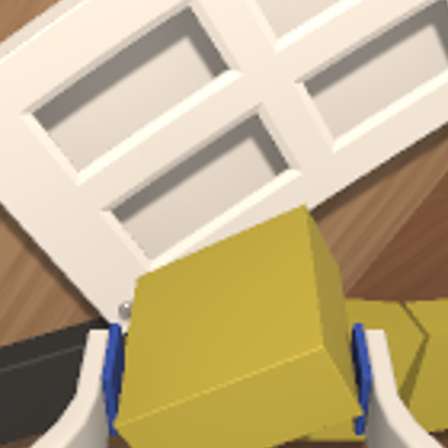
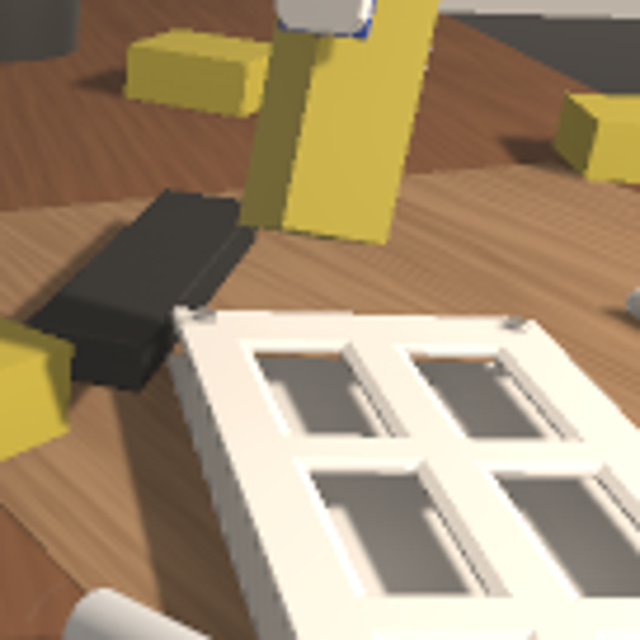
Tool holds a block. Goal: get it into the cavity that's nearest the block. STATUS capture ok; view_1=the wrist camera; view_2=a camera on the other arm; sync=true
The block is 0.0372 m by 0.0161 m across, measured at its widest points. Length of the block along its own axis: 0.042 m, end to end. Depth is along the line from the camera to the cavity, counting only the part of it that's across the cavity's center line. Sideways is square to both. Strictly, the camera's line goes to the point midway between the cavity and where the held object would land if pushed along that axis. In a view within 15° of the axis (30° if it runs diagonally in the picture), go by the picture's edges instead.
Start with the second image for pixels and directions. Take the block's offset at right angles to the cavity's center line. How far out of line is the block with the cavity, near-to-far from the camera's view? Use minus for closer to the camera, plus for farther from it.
+1.2 mm
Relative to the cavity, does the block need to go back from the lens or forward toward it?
Forward toward the lens, 1.2 mm.
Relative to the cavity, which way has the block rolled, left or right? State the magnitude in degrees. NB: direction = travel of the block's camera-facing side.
2° left
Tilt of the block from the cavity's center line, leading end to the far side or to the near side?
Near side
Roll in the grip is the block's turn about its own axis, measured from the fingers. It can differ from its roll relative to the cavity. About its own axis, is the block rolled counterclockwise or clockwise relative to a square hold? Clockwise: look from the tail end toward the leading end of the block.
Counterclockwise
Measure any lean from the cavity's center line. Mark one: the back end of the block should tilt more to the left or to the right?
left
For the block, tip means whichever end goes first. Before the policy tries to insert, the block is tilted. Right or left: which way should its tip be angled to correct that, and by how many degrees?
Right, 3 degrees
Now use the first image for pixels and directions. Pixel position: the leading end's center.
[237, 271]
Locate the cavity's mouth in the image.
[203, 190]
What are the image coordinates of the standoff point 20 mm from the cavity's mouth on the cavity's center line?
[229, 234]
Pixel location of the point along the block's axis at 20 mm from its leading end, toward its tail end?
[237, 333]
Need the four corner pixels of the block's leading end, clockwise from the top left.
[136, 277], [304, 203], [338, 266], [176, 332]
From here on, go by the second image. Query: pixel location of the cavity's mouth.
[318, 384]
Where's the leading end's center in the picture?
[306, 234]
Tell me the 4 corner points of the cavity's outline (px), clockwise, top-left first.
[250, 342], [342, 344], [395, 432], [291, 429]
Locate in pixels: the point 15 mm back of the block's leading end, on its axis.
[326, 137]
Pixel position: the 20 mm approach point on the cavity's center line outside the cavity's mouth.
[337, 268]
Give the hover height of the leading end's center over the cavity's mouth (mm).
24.5
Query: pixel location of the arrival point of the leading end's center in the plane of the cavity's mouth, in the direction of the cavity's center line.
[284, 377]
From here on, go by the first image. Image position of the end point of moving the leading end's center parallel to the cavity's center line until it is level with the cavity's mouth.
[204, 214]
